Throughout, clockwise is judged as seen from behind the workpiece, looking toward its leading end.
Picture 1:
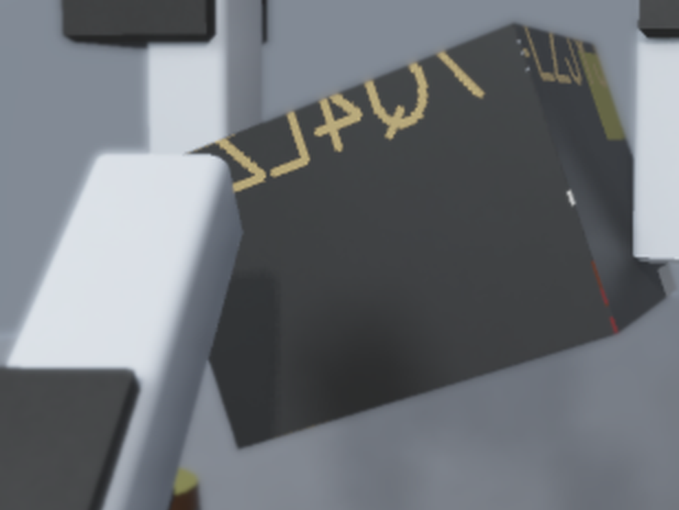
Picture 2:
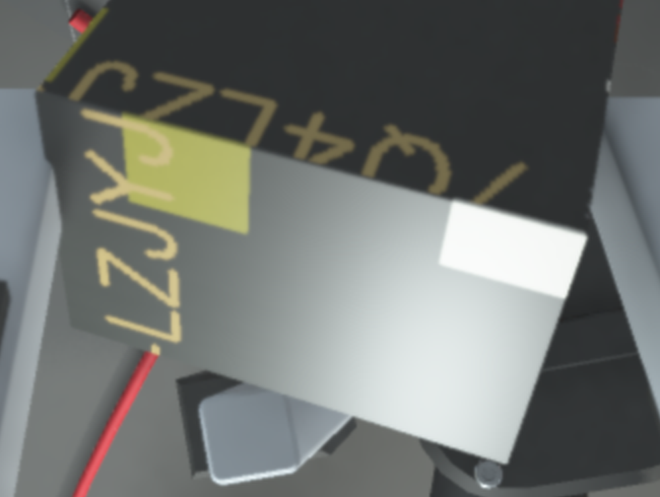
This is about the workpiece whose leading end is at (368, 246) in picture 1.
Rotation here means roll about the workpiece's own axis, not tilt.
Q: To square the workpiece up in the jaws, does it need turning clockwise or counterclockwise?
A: Counterclockwise

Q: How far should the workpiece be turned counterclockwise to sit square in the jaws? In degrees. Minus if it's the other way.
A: 20
